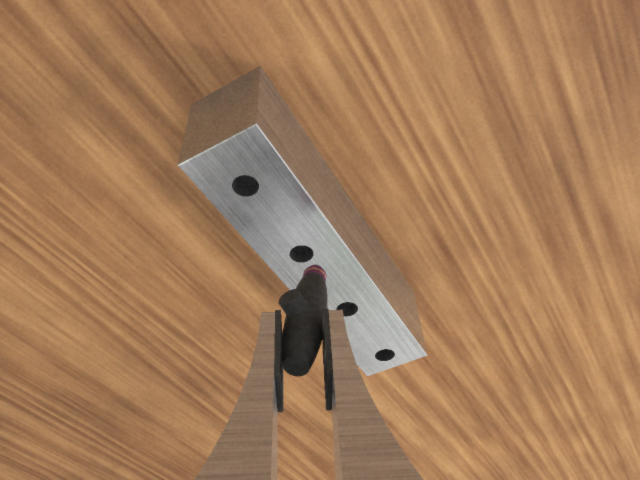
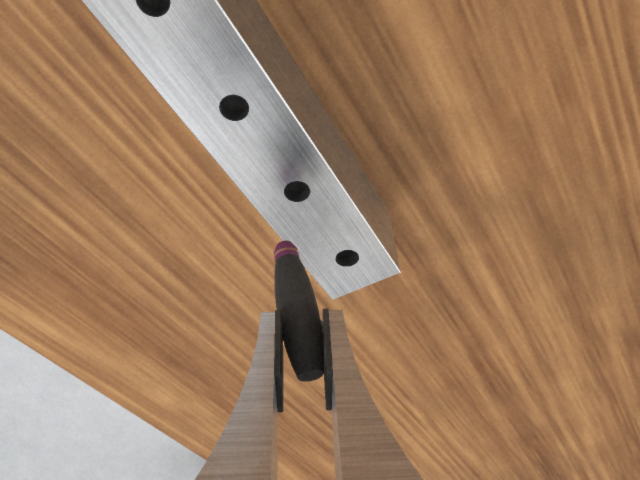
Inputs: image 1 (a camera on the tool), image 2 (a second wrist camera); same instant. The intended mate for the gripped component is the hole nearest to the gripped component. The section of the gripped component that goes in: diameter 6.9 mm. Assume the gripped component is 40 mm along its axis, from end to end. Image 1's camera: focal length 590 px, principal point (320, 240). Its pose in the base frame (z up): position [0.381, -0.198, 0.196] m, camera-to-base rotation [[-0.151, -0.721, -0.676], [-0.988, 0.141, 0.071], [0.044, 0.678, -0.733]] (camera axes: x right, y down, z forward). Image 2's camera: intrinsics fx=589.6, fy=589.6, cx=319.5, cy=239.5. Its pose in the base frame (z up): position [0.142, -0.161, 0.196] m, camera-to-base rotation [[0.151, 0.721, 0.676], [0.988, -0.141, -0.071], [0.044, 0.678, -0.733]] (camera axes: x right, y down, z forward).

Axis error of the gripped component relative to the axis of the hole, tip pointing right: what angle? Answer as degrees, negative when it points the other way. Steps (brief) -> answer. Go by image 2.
Tip at (284, 245)
30 mm back along its center line: (303, 338)
If it were straight, that would be at (284, 327)
The difference has a component of 18.7 px right
At about 3.96 px/mm, that's 18.7 / 3.96 = 4.7 mm
Its tail end leans asin(4.7 / 30) = 9° that way, so its tip points left
=> -9
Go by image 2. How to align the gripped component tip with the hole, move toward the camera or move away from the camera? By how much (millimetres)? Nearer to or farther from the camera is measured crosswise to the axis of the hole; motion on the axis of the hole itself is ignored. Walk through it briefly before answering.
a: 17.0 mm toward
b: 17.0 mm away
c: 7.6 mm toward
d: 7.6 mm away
Image 2: tip at (284, 245), hole at (297, 191)
Image 1: tip at (315, 270), hole at (301, 254)
Let g be the gap along the axis, d the offset away from image 2's camera, and s the offset to the right in image 2
s ≈ -3.9 mm
In image 2 it looks 15.3 mm out along the axis: 0.62 g + 0.79 d + 0.01 s = 15.3
In image 1 it looks 5.2 mm out along the axis: 0.7 g - 0.72 d - 0.02 s = 5.2
Solving: g = 15.1 mm, d = 7.6 mm
=> c
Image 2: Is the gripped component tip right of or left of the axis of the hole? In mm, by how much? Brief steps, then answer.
Tip at (284, 245), hole at (297, 191)
Gap along the axis ≈ 15.2 mm
Pushed straight in, it lands at (284, 211)
Its miss has a component of 13.0 px left
Scale that way ≈ 3.32 px/mm
Offset = 13.0 / 3.32 = 3.9 mm
=> left, 3.9 mm
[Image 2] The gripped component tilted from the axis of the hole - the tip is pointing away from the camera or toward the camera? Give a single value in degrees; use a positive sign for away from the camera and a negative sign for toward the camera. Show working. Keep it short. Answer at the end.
Tip at (284, 245)
30 mm back along its center line: (303, 338)
If it were straight, that would be at (284, 327)
The difference has a component of 13.4 px away from the camera
At about 2.48 px/mm, that's 13.4 / 2.48 = 5.4 mm
Its tail end leans asin(5.4 / 30) = 10° that way, so its tip points toward the camera
=> -10
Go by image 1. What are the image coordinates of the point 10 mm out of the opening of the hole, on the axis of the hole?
(302, 276)
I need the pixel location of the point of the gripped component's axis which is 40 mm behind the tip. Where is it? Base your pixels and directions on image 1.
(296, 365)
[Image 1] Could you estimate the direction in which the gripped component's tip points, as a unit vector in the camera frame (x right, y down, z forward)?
[0.11, -0.53, 0.84]
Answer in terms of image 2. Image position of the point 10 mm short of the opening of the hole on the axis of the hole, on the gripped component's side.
(297, 213)
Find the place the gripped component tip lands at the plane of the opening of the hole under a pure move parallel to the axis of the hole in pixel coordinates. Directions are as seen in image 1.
(313, 236)
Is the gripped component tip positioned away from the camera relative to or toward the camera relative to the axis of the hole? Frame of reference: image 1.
toward
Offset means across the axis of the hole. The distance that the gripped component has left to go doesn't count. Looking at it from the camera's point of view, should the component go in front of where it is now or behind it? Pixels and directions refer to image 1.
behind
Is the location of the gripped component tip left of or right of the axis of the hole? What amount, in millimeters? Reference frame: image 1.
right, 4.2 mm
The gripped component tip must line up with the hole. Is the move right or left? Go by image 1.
left
